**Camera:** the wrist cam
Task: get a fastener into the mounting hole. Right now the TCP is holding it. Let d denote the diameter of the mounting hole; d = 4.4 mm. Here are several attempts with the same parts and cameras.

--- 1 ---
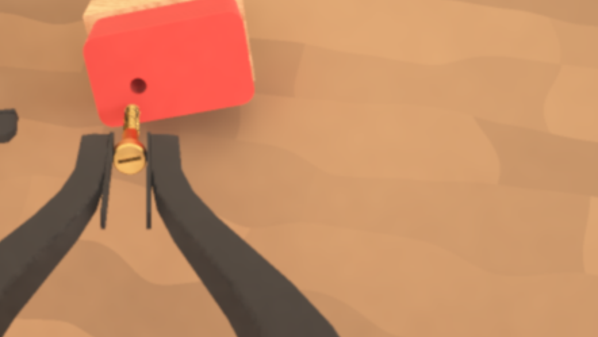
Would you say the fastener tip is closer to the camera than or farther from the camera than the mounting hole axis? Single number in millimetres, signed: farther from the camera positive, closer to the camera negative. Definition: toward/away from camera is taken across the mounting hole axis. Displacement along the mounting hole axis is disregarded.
6.8
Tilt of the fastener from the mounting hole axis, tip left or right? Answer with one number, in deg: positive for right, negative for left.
-2
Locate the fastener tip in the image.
(132, 111)
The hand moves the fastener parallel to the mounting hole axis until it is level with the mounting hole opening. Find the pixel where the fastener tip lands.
(132, 110)

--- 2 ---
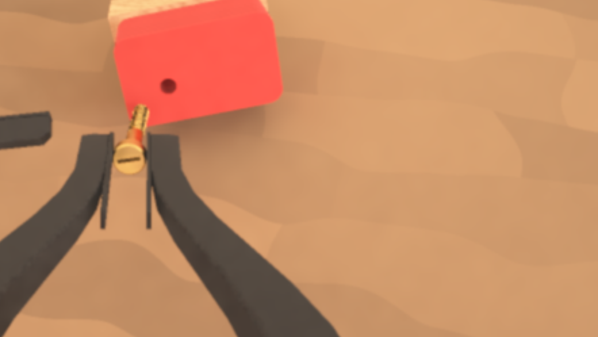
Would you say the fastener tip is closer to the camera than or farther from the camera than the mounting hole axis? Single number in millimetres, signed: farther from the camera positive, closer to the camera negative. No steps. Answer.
5.7
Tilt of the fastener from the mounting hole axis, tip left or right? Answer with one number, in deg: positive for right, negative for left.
5
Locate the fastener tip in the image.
(141, 111)
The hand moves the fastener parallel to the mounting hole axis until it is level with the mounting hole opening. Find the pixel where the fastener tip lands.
(141, 107)

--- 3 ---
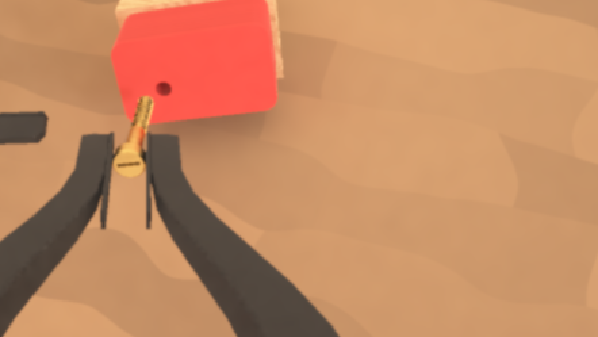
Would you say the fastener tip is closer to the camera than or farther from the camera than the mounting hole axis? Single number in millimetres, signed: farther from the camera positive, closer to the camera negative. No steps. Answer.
1.4
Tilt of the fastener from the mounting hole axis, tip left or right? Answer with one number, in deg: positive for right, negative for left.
-1
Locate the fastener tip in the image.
(146, 102)
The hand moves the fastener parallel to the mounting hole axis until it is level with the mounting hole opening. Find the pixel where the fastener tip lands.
(149, 89)

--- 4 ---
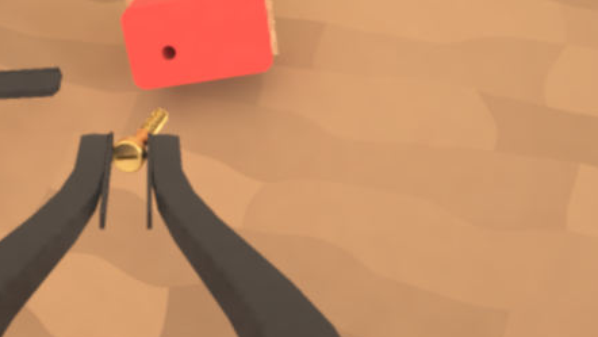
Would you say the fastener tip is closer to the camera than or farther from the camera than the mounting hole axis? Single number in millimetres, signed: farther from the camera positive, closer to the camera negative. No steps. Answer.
8.3
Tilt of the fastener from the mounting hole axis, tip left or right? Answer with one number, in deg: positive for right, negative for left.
9
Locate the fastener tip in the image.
(160, 115)
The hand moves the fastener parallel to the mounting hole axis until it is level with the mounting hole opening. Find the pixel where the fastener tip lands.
(171, 83)

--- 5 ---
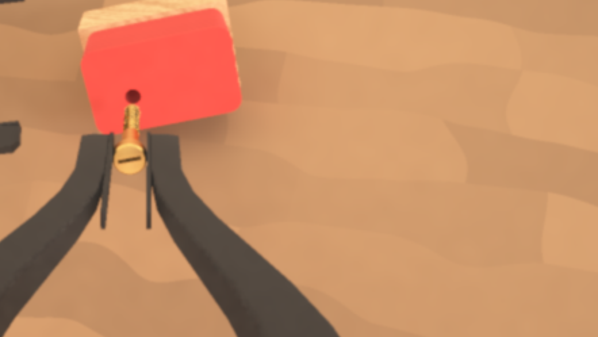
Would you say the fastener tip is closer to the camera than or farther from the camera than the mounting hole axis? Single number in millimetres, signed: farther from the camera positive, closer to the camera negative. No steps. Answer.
0.0
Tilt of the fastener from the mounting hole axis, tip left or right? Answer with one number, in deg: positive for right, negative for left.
0
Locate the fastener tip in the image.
(132, 111)
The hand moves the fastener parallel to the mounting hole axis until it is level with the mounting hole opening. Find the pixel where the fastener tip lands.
(133, 96)
